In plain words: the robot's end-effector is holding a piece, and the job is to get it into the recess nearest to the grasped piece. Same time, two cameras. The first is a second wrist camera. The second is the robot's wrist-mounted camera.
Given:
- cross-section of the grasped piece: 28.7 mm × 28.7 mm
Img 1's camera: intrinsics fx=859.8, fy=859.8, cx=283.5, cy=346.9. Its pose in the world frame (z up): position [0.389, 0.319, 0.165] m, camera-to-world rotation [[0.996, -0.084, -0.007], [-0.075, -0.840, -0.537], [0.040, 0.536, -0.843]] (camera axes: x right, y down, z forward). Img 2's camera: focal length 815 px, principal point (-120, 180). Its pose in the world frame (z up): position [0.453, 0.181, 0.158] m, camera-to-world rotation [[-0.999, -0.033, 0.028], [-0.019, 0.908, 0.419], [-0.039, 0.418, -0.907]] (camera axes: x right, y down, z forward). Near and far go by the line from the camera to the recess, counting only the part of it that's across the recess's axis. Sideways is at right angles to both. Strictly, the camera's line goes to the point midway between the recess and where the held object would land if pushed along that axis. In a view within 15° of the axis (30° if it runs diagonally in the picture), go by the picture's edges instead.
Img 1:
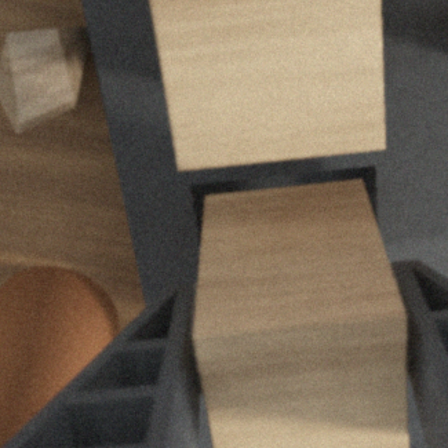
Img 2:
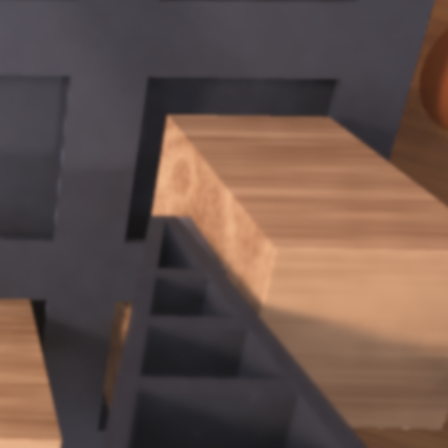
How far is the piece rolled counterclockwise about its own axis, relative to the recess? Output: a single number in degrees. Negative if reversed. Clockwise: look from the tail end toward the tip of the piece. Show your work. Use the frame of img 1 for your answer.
Across its tip, its midline runs from (216, 265) to (365, 249)
Matched to the recess, that would run from (216, 265) to (365, 249)
So it's rolled about 0°
Answer: 0

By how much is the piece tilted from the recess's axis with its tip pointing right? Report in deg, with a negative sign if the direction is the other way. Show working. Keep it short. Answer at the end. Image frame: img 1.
Tip at (290, 257)
30 mm back along its center line: (299, 340)
If it were straight, that would be at (299, 340)
The difference has a component of 0.7 px right
At about 6.18 px/mm, that's 0.7 / 6.18 = 0.1 mm
Its tail end leans asin(0.1 / 30) = 0° that way
Answer: 0

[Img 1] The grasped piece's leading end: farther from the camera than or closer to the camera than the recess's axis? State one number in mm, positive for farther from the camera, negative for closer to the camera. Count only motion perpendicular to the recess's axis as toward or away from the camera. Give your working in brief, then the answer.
Img 1: tip at (290, 257), recess at (290, 258)
Img 2: tip at (233, 187), recess at (227, 164)
Let g be the gap along the axis, d the offset away from img 1's camera, and s the offset to the right in img 1
s ≈ 0.0 mm
In img 1 it looks -0.3 mm out along the axis: 0.45 g + 0.89 d = -0.3
In img 2 it looks 3.9 mm out along the axis: 0.51 g - 0.62 d - 0.59 s = 3.9
Solving: g = 4.5 mm, d = -2.6 mm
Answer: -2.6

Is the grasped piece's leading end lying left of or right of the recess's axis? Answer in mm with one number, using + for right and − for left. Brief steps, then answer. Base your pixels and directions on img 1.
Tip at (290, 257), recess at (290, 258)
Gap along the axis ≈ 4.5 mm
Pushed straight in, it lands at (289, 247)
Its miss has a component of 0.2 px left
Scale that way ≈ 5.09 px/mm
Offset = 0.2 / 5.09 = 0.0 mm
Answer: 0.0

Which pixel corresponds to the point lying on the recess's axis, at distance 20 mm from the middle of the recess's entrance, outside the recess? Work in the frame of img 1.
(296, 309)

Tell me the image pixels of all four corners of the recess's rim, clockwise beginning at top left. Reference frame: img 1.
(189, 184), (375, 165), (381, 325), (215, 342)

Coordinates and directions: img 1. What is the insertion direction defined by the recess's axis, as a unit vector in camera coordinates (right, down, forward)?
[-0.04, -0.54, 0.84]

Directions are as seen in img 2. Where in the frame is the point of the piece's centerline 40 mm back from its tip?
(330, 305)

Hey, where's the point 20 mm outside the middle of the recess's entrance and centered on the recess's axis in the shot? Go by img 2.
(268, 212)

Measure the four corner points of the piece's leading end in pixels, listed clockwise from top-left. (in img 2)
(167, 114), (328, 116), (294, 254), (146, 251)

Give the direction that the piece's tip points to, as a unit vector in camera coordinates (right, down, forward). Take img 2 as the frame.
[0.04, -0.42, 0.91]

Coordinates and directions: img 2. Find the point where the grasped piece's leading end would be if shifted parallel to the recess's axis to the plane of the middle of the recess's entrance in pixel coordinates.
(225, 177)

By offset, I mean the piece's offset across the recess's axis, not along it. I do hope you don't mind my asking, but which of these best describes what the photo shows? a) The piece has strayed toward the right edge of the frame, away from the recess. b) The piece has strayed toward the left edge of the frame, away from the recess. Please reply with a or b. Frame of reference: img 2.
b

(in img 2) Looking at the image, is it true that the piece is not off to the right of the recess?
Yes
